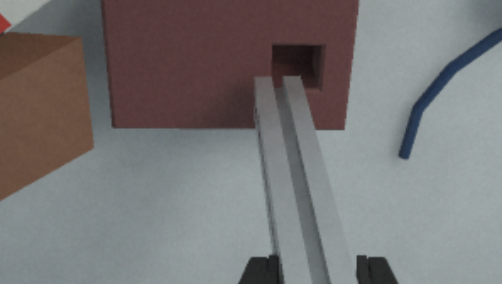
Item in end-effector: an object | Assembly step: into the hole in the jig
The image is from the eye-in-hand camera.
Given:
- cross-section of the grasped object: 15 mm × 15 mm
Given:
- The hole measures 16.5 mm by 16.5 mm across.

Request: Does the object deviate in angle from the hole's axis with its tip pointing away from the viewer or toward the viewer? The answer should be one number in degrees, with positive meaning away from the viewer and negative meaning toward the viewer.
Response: -1
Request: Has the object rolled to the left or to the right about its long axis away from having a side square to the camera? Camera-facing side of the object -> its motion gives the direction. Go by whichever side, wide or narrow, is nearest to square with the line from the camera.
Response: Right
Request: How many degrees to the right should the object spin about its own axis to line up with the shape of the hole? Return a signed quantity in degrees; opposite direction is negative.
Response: 1
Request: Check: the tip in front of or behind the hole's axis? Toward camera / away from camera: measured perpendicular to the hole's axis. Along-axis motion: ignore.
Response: Behind
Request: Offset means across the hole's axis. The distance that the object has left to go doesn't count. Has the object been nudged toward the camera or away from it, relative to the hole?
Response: Away from it
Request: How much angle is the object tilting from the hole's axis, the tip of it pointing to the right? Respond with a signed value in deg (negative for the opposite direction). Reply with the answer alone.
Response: -3
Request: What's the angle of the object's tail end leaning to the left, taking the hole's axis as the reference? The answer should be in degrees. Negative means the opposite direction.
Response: -3
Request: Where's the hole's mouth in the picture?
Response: [296, 68]
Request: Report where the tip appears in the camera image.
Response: [276, 96]
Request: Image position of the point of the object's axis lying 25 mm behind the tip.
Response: [285, 138]
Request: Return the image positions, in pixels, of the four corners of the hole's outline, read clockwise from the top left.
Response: [272, 46], [322, 47], [318, 90], [270, 89]
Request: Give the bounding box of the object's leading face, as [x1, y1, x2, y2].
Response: [254, 75, 300, 116]
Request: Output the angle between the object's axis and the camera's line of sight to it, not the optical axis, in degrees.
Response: 31
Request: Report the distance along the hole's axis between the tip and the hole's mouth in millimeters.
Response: 7 mm
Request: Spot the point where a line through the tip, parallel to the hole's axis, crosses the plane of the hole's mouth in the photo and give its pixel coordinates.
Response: [275, 85]
